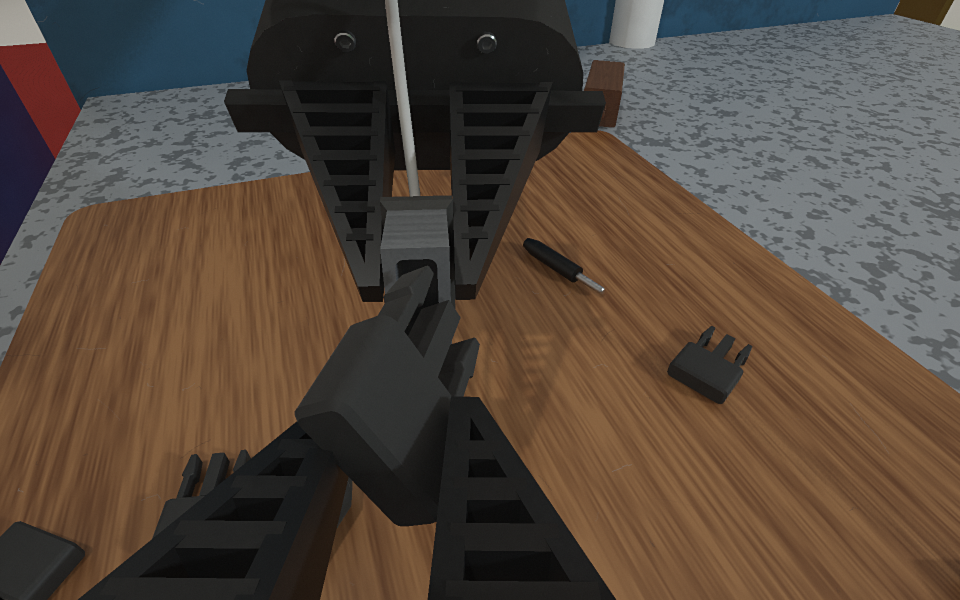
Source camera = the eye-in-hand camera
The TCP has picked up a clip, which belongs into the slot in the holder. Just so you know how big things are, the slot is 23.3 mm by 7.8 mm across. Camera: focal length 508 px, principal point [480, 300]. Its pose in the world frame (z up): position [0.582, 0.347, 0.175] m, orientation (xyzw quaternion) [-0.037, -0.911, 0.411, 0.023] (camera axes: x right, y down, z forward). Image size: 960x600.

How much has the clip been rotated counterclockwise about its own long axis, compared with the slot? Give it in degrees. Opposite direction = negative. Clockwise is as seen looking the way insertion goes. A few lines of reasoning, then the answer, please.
Across its tip, its midline runs from [414, 270] to [466, 349]
Matched to the slot, that would run from [439, 267] to [443, 350]
So it's rolled about 29° counterclockwise
Final answer: 29
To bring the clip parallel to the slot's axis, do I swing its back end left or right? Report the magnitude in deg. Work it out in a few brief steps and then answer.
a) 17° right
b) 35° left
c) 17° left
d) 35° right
Tip at [441, 311]
30 mm back along its center line: [385, 439]
If it were straight, that would be at [446, 431]
The difference has a component of 61.8 px left
At about 7.22 px/mm, that's 61.8 / 7.22 = 8.6 mm
Its back end leans asin(8.6 / 30) = 17° that way, so its tip points right
Final answer: a
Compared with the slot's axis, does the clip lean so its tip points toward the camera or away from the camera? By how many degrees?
5° toward
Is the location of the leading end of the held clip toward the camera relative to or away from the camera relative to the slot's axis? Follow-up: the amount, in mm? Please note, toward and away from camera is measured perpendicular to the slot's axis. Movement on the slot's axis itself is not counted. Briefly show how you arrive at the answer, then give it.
Tip at [441, 311], slot at [419, 312]
Gap along the axis ≈ 4.0 mm
Pushed straight in, it lands at [441, 300]
Its miss has a component of 11.6 px toward the camera
Scale that way ≈ 4.31 px/mm
Offset = 11.6 / 4.31 = 2.7 mm
Final answer: 2.7 mm toward
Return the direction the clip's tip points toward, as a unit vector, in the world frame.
[-0.29, -0.95, -0.08]
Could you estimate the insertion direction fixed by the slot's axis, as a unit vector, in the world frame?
[0.00, -0.99, -0.16]
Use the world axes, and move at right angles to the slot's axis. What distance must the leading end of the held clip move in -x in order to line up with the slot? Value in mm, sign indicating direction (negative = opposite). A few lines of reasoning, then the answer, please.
Move right ≈ -4.3 mm, along [-1.00, 0.01, -0.05]
Move away from the camera ≈ 2.7 mm, along [0.05, 0.16, -0.99]
x: -4.3 × -1.0 + 2.7 × 0.05 = 4.4 mm
Final answer: -4.4
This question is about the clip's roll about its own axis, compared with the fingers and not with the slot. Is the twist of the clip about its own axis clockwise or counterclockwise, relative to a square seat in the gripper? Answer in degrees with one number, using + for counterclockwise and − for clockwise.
29
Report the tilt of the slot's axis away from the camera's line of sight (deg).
33
